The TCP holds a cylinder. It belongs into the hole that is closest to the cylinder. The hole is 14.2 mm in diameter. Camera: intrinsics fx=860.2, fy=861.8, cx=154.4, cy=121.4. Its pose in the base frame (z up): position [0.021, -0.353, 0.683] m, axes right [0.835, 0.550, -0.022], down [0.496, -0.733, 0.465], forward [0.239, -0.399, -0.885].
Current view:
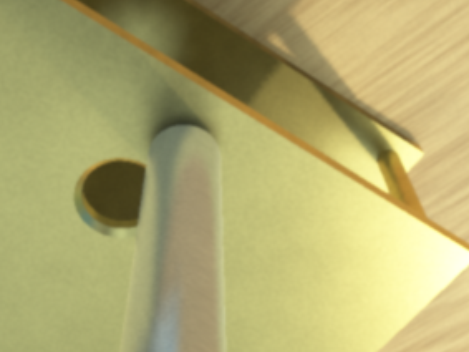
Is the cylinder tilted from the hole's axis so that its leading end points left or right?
right

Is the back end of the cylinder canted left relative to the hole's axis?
yes

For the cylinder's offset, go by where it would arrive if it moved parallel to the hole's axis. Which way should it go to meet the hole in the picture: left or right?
Left

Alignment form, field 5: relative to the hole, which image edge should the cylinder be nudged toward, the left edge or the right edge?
Left edge

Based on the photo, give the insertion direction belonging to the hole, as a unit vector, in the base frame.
[0.00, 0.00, -1.00]

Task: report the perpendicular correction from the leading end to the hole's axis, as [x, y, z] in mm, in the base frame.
[-3.9, -13.9, 0.0]

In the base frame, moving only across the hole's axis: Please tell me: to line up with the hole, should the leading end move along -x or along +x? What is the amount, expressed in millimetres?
-x, 3.9 mm

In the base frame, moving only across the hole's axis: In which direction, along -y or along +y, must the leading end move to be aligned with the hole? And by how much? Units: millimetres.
-y, 13.9 mm

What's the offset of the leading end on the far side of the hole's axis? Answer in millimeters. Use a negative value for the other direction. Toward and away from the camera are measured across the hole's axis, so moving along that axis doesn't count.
-9.9

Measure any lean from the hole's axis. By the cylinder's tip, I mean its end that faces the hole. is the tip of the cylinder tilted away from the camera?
yes

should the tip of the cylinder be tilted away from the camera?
no

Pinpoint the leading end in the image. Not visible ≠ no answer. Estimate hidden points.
[184, 158]

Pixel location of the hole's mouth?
[121, 199]

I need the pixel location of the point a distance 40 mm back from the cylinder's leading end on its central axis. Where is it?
[175, 301]

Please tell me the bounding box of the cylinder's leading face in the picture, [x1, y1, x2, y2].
[148, 125, 220, 190]

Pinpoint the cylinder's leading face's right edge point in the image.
[220, 160]

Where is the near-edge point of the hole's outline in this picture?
[122, 164]

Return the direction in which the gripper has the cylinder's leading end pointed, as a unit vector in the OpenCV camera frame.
[0.06, -0.41, 0.91]

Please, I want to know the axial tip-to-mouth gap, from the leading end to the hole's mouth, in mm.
1.7 mm

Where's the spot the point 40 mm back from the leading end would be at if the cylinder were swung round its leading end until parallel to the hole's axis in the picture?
[186, 316]

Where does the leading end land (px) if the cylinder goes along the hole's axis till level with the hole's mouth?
[184, 153]

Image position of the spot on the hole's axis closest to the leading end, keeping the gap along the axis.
[120, 204]
